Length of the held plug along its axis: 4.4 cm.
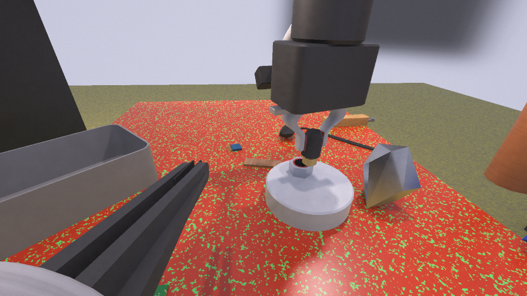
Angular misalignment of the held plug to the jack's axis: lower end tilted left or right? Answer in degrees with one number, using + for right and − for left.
0
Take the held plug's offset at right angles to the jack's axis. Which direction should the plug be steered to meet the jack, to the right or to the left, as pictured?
It should be steered to the left.
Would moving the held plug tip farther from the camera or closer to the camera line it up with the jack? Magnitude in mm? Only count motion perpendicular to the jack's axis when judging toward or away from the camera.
Hard to tell from this view: probably between 3.0 mm farther and 14.0 mm farther. I'd look again from closer, or from another side.
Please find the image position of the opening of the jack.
(301, 162)
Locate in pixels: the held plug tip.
(309, 163)
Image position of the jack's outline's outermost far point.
(302, 159)
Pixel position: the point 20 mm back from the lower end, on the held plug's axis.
(311, 149)
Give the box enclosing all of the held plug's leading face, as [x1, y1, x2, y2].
[304, 161, 314, 166]
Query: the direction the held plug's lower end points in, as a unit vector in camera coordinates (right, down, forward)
[-0.02, 0.87, 0.49]
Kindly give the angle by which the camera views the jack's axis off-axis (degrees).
58
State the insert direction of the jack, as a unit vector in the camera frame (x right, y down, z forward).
[-0.02, 0.87, 0.49]
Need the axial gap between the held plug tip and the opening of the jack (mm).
6.0
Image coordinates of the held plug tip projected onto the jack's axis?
(302, 158)
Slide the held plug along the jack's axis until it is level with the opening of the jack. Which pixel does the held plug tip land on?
(308, 167)
